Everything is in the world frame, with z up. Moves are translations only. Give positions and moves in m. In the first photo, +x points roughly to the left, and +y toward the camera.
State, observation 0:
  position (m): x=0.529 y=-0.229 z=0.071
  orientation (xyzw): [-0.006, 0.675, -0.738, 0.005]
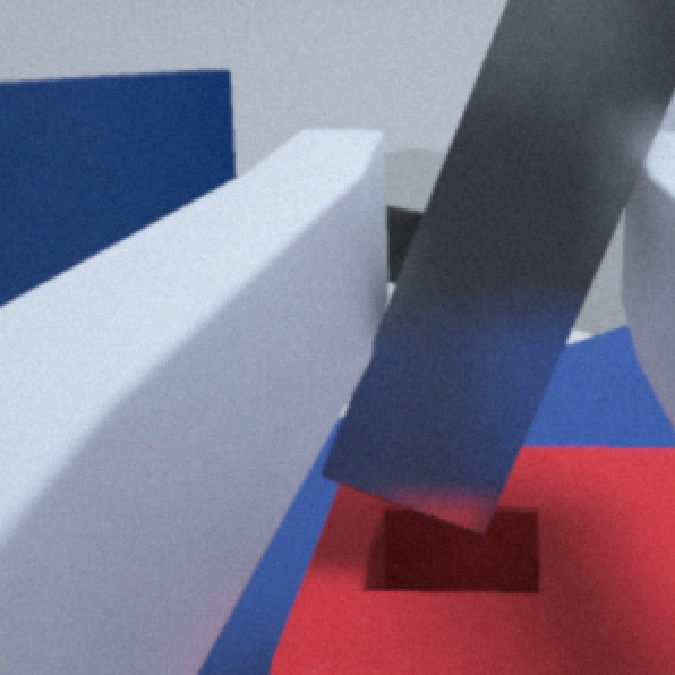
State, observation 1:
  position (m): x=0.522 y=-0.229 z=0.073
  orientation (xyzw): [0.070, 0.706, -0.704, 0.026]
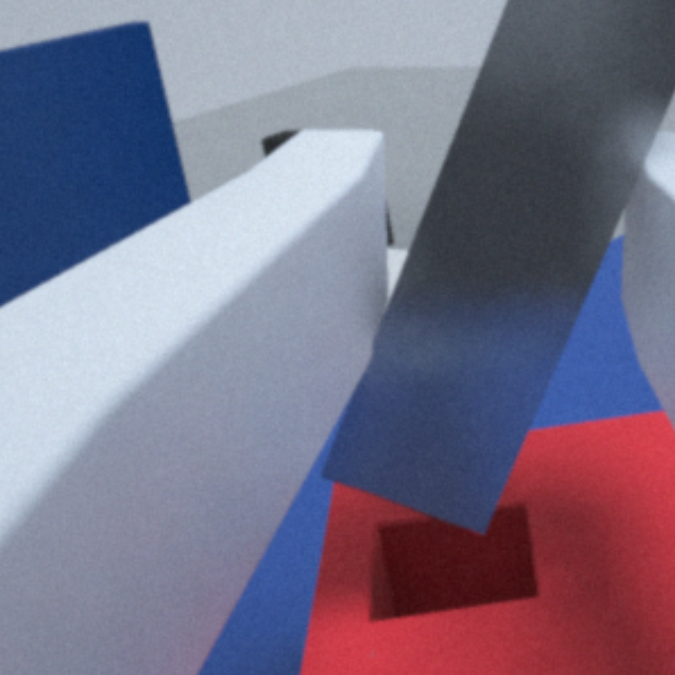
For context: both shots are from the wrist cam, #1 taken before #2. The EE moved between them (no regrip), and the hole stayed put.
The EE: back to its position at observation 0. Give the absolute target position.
x=0.529 y=-0.229 z=0.071
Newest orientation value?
[0.070, 0.706, -0.704, 0.026]
